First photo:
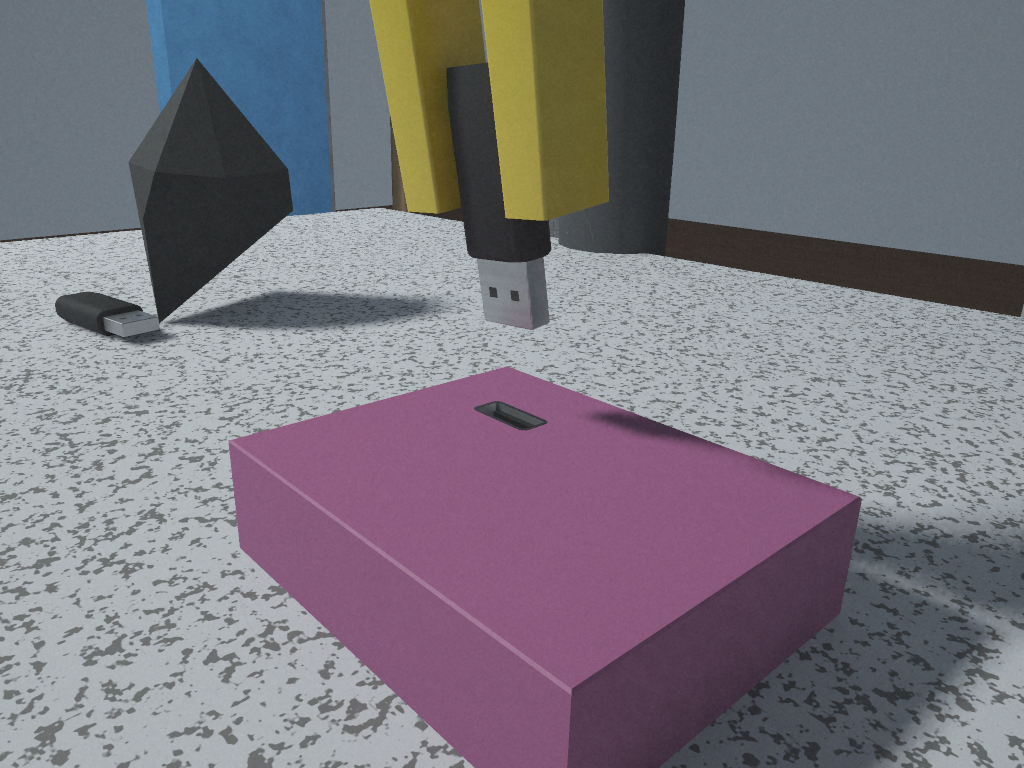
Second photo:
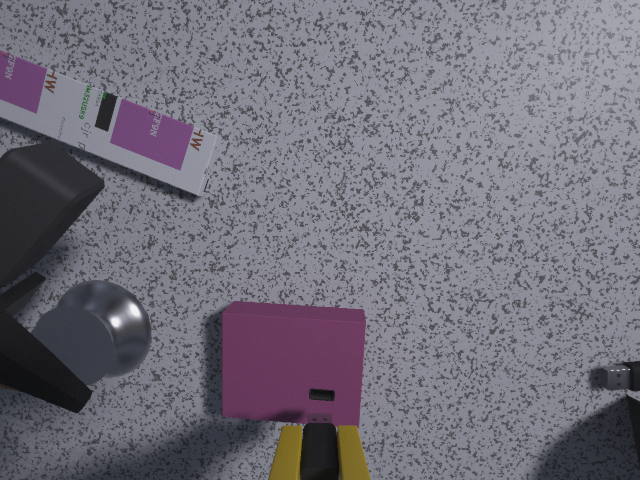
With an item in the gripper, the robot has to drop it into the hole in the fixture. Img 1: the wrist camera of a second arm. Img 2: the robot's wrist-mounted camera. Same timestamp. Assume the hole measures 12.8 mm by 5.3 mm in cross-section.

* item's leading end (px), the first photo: (516, 322)
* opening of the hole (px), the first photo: (509, 415)
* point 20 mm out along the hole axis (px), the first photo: (512, 307)
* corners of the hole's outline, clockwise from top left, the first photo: (476, 408), (497, 402), (545, 422), (523, 429)
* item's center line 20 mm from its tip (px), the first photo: (503, 206)
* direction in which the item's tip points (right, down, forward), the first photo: [0.11, 0.92, 0.37]
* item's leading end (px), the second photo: (319, 417)
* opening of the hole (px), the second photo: (321, 394)
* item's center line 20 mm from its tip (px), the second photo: (319, 442)
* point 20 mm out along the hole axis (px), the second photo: (319, 419)
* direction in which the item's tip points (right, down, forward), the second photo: [0.00, -0.03, 1.00]
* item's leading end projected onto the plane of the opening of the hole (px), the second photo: (321, 396)
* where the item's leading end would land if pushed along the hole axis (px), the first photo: (514, 413)

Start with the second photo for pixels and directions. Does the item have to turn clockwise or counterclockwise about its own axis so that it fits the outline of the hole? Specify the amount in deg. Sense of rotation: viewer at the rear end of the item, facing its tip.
clockwise, 2°

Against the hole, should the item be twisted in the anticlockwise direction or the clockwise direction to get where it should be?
clockwise

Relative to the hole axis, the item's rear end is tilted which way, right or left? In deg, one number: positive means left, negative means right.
-3

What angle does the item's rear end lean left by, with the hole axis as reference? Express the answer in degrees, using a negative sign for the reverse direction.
-3

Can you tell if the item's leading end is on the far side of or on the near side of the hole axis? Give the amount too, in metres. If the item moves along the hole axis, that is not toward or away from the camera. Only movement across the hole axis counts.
far side, 0.0012 m

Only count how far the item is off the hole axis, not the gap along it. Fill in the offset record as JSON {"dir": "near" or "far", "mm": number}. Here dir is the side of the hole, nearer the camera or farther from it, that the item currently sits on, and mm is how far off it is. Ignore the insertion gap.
{"dir": "far", "mm": 1.2}

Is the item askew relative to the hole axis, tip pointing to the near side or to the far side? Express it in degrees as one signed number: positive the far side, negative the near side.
+7

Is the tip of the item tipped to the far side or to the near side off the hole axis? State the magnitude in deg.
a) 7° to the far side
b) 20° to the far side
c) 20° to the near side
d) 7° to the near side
a

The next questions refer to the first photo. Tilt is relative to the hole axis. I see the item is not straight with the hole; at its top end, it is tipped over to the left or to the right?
It is tipped to the left.

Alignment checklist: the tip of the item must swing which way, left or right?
left

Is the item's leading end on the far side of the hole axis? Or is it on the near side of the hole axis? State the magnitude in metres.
far side, 0.0008 m

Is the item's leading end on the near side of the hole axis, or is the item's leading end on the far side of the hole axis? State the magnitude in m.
far side, 0.0008 m
